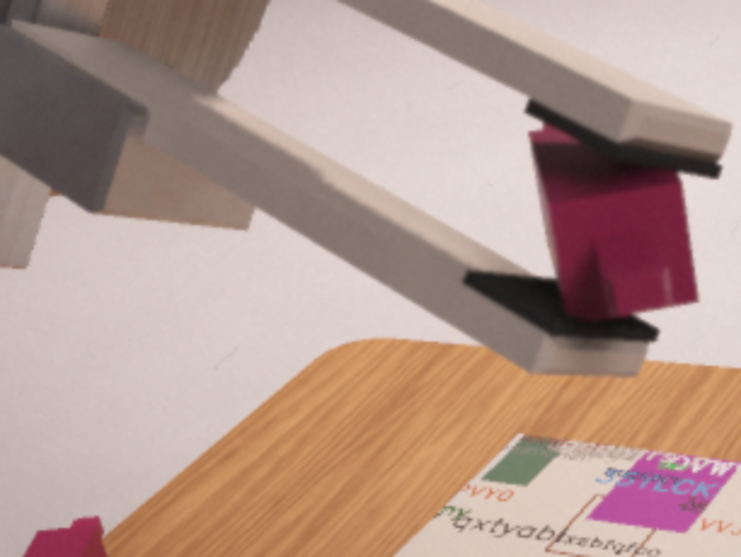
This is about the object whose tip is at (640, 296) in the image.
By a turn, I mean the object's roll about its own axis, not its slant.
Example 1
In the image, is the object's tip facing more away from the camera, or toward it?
toward
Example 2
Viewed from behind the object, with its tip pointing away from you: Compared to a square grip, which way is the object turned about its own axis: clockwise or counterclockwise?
clockwise
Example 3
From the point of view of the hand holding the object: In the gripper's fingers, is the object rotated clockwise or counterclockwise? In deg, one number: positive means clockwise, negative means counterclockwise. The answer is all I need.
29
